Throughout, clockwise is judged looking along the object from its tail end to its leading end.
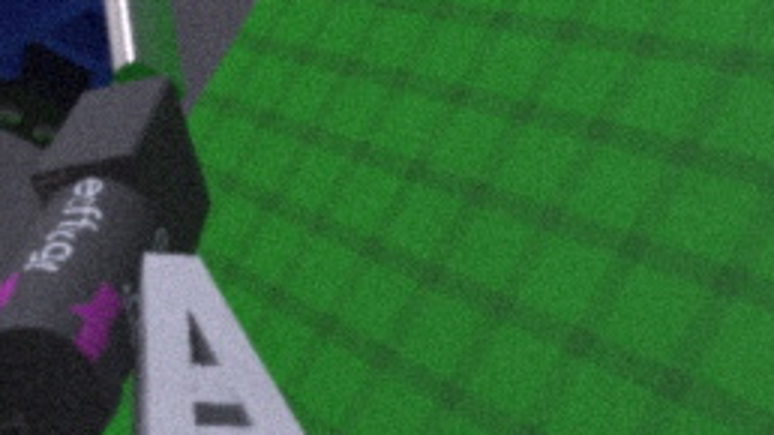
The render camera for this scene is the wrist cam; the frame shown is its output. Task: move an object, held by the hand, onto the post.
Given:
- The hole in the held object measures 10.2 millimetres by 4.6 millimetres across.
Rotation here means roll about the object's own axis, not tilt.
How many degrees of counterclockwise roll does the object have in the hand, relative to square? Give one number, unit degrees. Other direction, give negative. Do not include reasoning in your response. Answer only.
21
